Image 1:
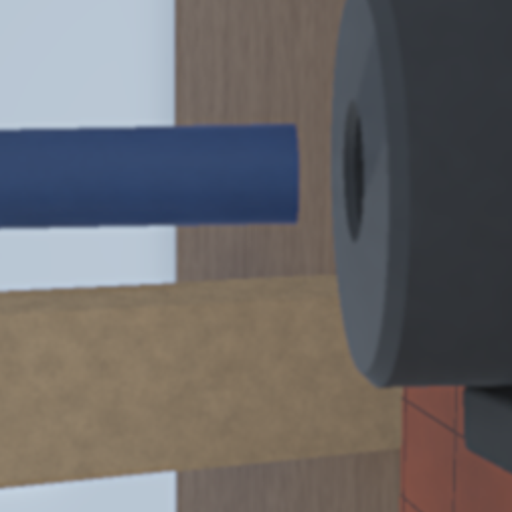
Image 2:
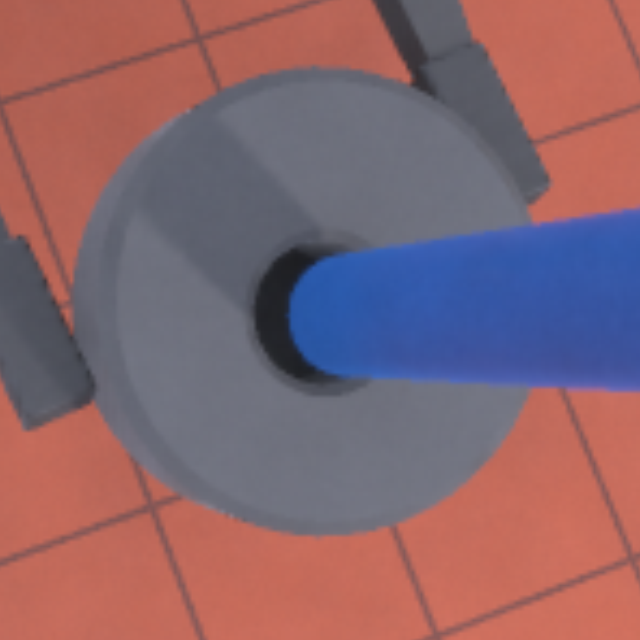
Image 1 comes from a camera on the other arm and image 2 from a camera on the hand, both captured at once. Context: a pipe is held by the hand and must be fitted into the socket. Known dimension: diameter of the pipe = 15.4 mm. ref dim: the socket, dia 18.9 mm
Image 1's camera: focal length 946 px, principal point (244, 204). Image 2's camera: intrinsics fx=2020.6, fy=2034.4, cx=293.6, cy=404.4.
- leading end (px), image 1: (295, 173)
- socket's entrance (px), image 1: (352, 171)
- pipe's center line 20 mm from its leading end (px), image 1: (164, 176)
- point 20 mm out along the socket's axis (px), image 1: (221, 174)
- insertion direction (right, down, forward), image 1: [1.00, -0.02, 0.03]
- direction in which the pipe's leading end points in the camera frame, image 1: [1.00, -0.02, 0.03]
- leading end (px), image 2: (347, 315)
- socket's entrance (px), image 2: (325, 312)
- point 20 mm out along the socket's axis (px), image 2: (369, 309)
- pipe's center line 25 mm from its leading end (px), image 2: (407, 312)
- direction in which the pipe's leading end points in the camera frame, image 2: [-0.25, -0.03, 0.97]
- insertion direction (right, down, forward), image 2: [-0.25, -0.03, 0.97]
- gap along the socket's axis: 9 mm
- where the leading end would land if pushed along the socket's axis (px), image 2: (328, 316)
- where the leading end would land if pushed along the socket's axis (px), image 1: (352, 172)
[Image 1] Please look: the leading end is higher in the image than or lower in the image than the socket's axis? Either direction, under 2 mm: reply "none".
none
